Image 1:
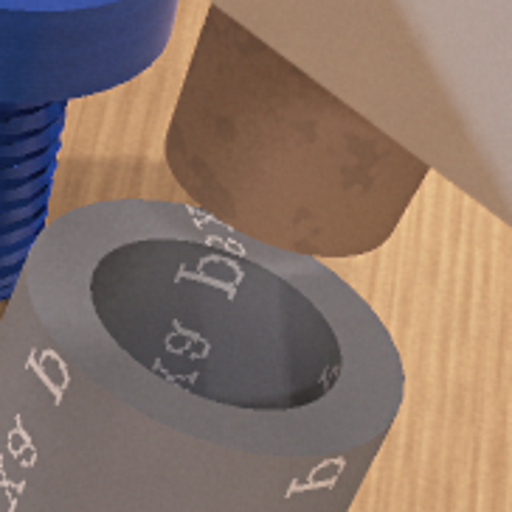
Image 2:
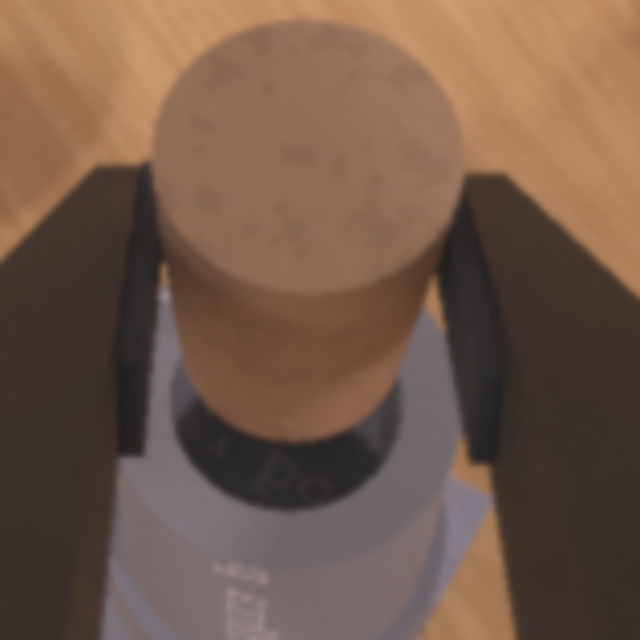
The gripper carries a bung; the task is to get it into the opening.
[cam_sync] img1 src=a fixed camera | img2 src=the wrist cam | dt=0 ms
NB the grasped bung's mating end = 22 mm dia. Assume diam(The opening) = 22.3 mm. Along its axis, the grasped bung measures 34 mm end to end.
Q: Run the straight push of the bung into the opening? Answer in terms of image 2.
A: Yes. It's lined up and straight, so slide it straight in.
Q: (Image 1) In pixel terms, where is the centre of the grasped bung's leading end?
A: (280, 180)
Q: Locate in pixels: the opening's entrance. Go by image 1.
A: (216, 322)
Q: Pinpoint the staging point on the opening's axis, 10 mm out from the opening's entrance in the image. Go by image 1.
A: (258, 229)
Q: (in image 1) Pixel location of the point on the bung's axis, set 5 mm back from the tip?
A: (302, 131)
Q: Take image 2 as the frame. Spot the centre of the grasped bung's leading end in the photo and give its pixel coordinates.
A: (291, 335)
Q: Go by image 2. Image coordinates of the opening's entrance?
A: (286, 400)
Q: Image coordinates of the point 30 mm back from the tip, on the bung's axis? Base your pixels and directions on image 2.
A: (305, 175)
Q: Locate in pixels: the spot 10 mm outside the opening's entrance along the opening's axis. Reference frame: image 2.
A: (290, 358)
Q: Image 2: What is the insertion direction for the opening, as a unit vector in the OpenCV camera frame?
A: [0.00, 0.43, 0.90]
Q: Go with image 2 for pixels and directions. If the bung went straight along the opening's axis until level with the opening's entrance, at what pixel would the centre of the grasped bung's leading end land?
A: (285, 400)
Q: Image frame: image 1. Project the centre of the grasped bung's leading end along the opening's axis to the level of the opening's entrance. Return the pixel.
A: (215, 321)
